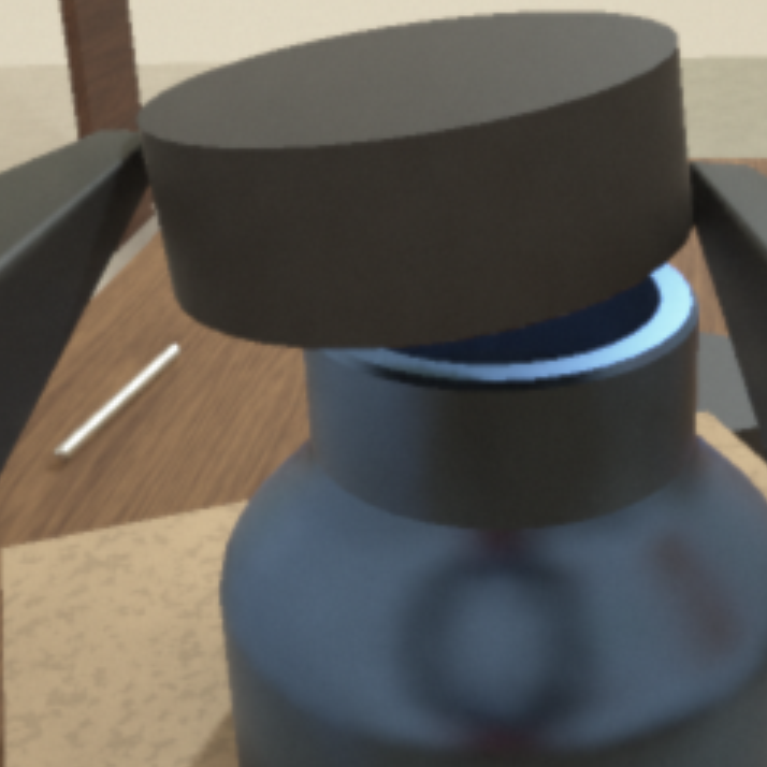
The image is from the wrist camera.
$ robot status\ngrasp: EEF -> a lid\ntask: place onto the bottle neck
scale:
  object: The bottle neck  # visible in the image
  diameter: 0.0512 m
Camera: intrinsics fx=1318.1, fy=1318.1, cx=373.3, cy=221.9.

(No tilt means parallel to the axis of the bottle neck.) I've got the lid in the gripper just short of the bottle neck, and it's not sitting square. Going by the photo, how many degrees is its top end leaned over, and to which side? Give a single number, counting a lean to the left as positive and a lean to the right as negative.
6°
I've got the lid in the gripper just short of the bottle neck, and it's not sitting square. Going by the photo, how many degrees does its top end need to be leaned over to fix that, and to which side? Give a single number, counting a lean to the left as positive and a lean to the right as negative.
-6°
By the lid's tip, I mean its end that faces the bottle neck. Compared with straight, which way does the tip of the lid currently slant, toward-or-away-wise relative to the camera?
Toward the camera
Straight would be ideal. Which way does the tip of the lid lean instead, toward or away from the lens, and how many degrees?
Toward the lens, 2°
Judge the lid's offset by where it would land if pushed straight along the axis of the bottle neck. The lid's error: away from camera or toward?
Toward the camera.
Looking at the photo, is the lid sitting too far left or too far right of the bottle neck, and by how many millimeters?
Too far left, 7.7 mm
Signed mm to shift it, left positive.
-7.7 mm
